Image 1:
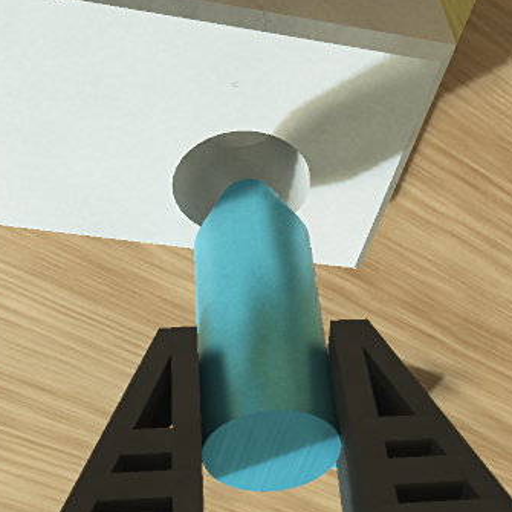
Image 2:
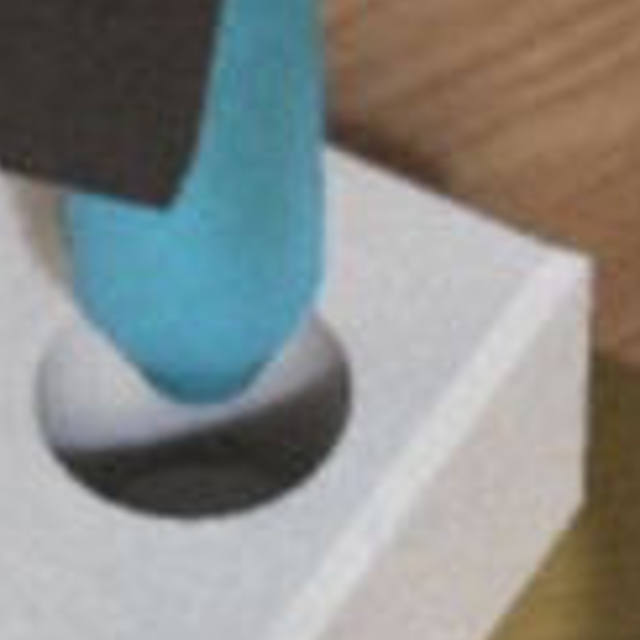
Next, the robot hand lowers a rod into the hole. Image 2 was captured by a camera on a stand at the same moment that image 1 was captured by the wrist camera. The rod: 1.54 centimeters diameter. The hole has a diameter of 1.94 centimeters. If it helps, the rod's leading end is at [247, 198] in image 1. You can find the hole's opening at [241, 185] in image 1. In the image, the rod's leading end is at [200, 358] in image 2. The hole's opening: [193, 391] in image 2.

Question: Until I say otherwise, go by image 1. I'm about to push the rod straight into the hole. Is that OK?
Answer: Yes. It's lined up and straight, so slide it straight in.
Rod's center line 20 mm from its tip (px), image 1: [257, 305]
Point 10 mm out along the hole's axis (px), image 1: [245, 234]
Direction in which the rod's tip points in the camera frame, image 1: [-0.08, -0.68, 0.73]
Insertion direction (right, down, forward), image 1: [-0.08, -0.68, 0.73]
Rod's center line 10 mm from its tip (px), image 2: [195, 253]
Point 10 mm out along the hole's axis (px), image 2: [187, 288]
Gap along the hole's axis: 3 mm
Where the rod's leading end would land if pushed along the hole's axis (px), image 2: [202, 383]
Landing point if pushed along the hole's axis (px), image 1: [246, 186]
